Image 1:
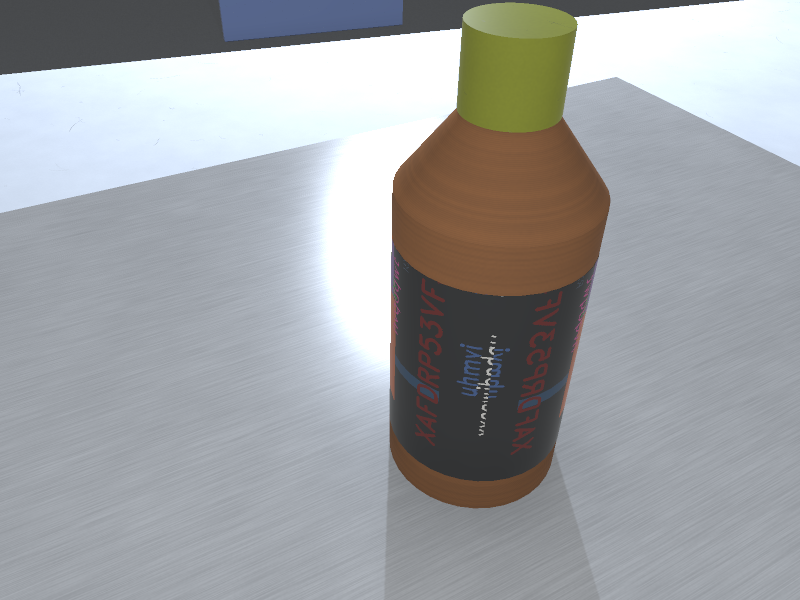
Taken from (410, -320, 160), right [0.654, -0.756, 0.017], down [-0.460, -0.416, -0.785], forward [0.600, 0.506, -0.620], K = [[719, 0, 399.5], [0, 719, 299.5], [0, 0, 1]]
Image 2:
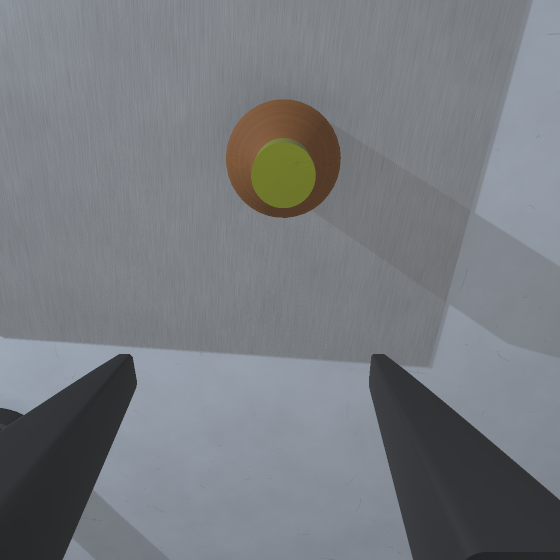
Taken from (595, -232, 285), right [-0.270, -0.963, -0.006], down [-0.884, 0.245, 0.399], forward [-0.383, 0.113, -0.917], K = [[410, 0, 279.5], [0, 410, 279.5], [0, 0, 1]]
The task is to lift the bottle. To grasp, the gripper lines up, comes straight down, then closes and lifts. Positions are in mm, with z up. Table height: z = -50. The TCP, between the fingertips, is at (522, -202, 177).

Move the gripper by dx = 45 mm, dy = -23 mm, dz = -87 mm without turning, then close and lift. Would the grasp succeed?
Yes.

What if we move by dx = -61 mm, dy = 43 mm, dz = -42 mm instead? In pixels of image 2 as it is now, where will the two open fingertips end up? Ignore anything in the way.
(132, 437) and (288, 437)

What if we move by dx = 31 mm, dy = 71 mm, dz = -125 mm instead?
(71, 227) and (198, 227)
